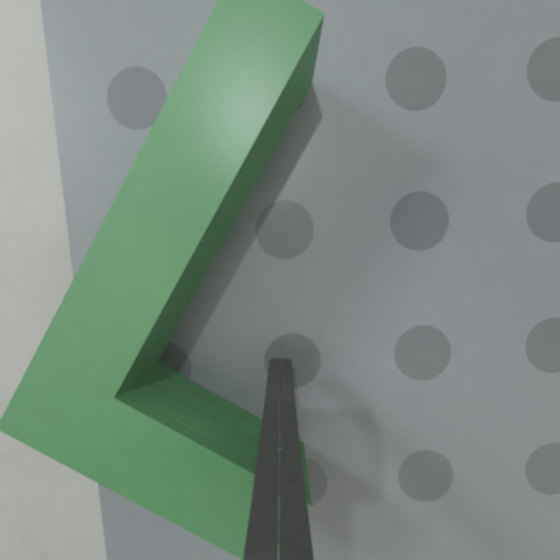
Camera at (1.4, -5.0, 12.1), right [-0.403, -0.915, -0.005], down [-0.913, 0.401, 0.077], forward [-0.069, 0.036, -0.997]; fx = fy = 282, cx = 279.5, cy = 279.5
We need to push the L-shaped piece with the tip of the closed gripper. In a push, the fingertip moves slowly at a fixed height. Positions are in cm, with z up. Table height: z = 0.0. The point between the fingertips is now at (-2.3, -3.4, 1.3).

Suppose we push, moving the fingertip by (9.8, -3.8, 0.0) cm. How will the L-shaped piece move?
It slides, and turns counterclockwise by about 5° (seen from above).

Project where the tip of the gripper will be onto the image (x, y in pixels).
(267, 81)

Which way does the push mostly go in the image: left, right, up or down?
up

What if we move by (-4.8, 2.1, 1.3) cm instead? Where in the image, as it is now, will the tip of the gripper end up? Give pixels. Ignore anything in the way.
(281, 514)

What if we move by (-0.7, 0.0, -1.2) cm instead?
(286, 365)

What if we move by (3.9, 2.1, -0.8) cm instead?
(196, 290)
